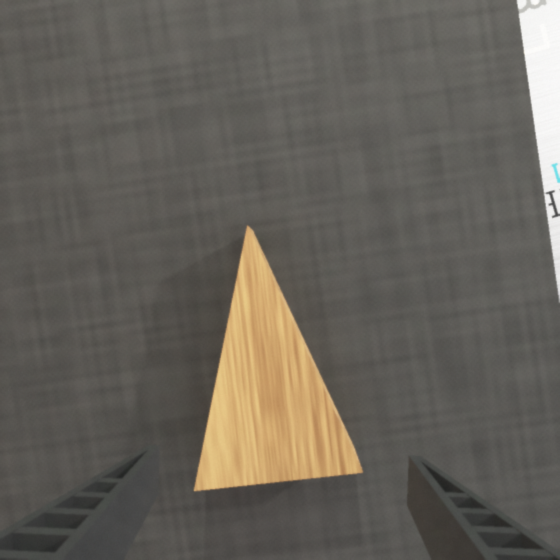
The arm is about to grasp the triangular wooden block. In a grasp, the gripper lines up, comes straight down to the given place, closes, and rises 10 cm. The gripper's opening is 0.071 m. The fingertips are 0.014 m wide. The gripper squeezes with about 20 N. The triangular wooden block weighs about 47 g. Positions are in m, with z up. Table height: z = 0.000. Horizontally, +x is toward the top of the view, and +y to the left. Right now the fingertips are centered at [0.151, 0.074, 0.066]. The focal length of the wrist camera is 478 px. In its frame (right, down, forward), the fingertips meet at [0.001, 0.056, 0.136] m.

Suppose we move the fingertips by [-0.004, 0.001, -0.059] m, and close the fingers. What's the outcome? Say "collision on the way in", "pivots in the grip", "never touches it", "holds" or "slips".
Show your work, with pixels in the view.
Open fingertips: [194, 420] and [368, 427]
Their height above the table: 0.008 m
Way in: clear.
The fingers overlap it by 0.018 m from their tips.
Width at the pads: 0.058 m
Once gripped, the pads press on it about 20° from head-on.
Weight: about 47 g
Center of mass: [269, 388], 0.017 m horizontally from the middle of where it's gripped
The pads can hold that.
Answer: holds

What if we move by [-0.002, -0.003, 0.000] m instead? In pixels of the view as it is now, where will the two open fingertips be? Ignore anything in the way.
[169, 476] and [418, 487]

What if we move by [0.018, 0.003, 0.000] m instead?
[147, 407] and [396, 416]

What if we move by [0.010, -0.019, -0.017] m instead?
[233, 417] and [454, 426]

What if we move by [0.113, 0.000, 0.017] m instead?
[138, 44] and [427, 51]

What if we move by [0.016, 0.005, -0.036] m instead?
[170, 384] and [368, 391]

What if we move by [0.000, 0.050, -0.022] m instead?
[27, 443] and [239, 451]

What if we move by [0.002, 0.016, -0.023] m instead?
[130, 436] and [343, 445]
